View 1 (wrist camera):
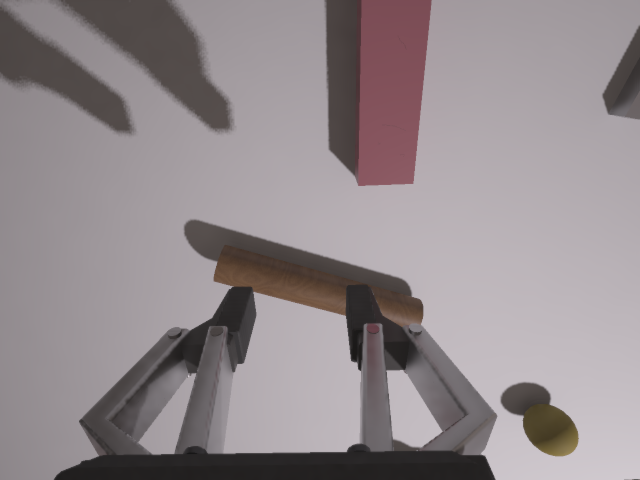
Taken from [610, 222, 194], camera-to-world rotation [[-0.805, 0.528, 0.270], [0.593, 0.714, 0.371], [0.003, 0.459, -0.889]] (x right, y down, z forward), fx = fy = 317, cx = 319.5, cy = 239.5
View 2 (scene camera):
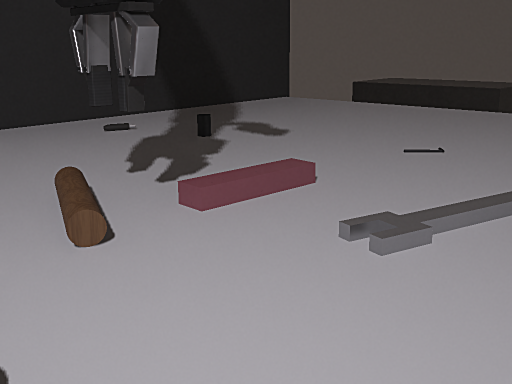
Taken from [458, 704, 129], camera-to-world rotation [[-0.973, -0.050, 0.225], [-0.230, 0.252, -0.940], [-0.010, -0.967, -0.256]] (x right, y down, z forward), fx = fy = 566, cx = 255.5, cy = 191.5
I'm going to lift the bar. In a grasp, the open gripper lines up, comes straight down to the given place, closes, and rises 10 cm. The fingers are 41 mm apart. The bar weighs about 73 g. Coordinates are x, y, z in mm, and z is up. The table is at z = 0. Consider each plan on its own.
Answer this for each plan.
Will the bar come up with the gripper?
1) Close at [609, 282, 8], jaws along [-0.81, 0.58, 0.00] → Yes.
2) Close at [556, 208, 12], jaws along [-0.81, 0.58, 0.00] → Yes.
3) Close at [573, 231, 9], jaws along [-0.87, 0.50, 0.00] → Yes.
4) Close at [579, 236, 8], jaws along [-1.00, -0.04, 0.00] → No.
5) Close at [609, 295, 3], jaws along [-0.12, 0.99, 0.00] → No.
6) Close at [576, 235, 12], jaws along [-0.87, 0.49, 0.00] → Yes.
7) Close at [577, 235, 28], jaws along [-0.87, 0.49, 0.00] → No.
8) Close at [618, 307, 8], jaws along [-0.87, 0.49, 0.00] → No.
